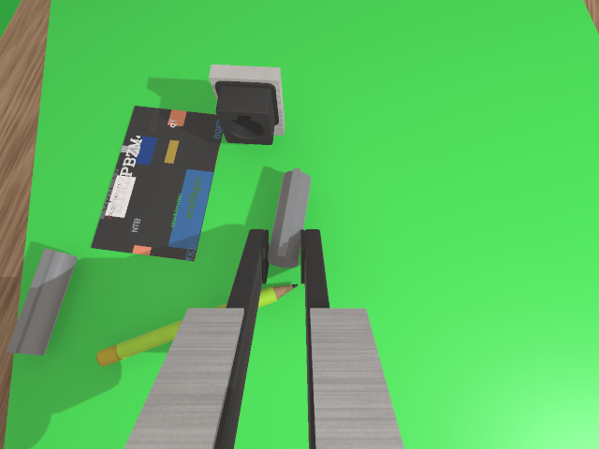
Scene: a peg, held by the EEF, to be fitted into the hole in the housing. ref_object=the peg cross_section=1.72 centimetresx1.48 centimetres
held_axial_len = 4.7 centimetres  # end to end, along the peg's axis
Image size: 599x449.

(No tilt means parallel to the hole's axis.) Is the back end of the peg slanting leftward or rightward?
It slants leftward.
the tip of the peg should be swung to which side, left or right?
left
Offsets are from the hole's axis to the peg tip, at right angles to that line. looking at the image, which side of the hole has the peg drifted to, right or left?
right
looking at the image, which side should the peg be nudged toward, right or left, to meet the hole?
left
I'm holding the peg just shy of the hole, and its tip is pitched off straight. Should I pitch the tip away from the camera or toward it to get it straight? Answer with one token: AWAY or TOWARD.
TOWARD
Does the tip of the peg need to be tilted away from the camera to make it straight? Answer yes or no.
no
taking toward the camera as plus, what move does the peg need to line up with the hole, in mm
+17.0 mm
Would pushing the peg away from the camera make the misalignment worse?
Yes
